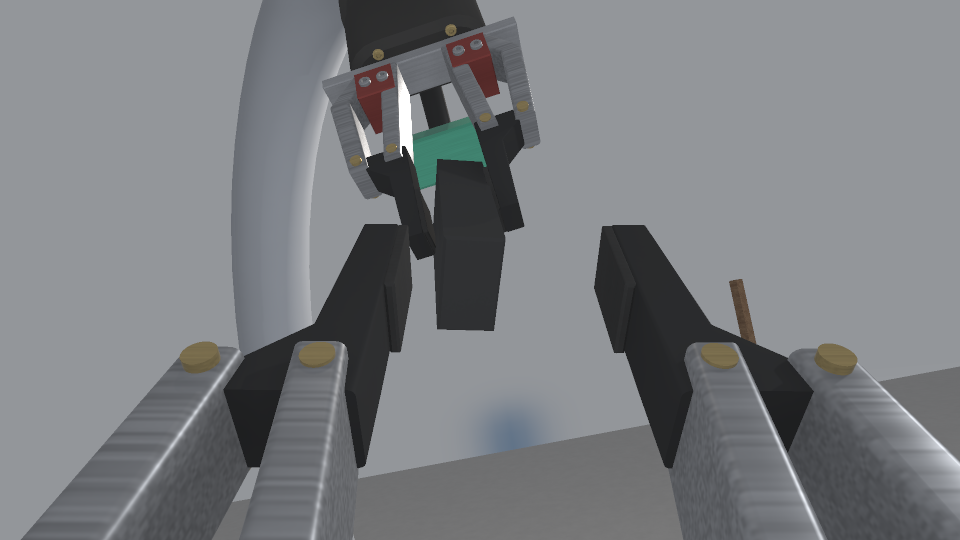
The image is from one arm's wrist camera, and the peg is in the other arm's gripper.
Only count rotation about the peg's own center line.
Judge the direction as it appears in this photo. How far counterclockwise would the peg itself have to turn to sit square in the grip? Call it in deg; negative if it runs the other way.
+22.2
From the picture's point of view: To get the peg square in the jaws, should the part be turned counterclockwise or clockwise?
Counterclockwise
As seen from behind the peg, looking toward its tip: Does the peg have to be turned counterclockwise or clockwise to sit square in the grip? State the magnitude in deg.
Clockwise, 22.2°
